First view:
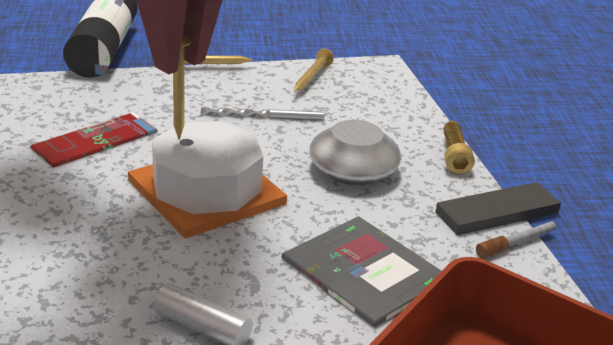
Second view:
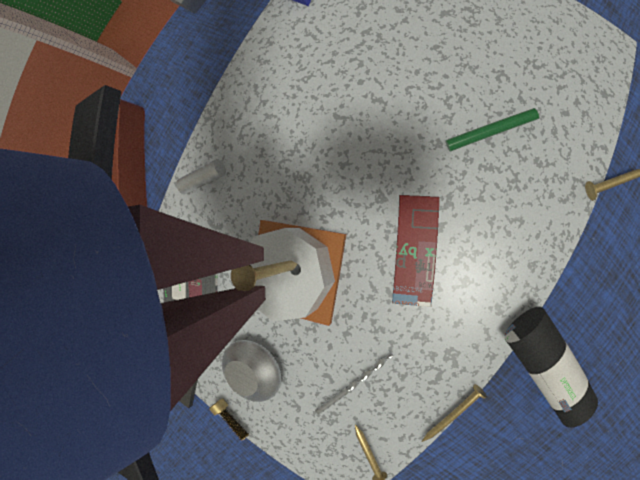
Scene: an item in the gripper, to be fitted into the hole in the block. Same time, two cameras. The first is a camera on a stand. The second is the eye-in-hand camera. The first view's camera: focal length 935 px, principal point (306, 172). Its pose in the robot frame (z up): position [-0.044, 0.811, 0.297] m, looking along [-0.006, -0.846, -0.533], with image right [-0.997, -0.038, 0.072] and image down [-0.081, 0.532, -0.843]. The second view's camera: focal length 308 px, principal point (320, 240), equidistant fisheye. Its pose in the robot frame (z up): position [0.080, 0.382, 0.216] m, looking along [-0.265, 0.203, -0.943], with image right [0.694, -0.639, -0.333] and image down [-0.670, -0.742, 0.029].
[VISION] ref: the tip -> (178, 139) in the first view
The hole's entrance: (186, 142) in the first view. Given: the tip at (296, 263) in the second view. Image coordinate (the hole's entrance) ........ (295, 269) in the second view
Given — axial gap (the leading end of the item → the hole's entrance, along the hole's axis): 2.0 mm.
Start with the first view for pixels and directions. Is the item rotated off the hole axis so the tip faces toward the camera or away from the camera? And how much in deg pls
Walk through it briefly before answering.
Tip at (178, 139)
30 mm back along its center line: (178, 85)
If it were straight, that would be at (178, 85)
The difference has a component of 0.0 px away from the camera
At about 0.97 px/mm, that's 0.0 / 0.97 = 0.0 mm
Its tail end leans asin(0.0 / 30) = 0° that way
Answer: 0°
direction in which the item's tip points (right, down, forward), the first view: [-0.07, 0.84, 0.53]
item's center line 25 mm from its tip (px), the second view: (275, 269)
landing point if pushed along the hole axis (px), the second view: (298, 263)
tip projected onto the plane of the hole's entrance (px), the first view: (178, 143)
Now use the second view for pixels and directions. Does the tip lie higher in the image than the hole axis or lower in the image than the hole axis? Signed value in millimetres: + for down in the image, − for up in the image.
-2.8
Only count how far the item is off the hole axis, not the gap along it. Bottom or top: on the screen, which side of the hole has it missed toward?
top
